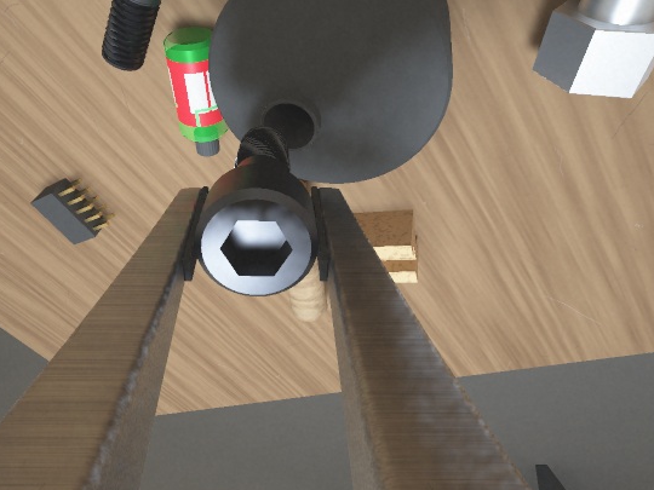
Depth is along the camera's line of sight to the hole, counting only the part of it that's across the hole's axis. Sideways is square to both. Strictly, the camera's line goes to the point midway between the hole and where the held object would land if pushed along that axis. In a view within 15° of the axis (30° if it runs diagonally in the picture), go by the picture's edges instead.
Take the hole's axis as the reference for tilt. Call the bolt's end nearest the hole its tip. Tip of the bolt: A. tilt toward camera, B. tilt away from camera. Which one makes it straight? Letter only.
A
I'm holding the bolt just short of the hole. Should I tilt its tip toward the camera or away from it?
Toward the camera.
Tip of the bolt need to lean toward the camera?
Yes
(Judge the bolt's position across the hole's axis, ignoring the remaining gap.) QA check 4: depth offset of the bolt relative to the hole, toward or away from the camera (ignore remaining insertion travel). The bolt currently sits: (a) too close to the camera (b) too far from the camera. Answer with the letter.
b
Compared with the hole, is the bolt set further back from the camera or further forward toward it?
Further back
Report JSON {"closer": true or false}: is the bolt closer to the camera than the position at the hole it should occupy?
{"closer": false}
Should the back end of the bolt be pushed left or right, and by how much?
Left, 7°
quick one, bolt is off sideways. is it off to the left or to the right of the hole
to the left
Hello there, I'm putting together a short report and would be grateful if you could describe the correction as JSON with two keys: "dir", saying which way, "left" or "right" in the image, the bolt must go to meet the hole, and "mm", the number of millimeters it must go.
{"dir": "right", "mm": 5.2}
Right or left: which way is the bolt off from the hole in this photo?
It's off to the left.
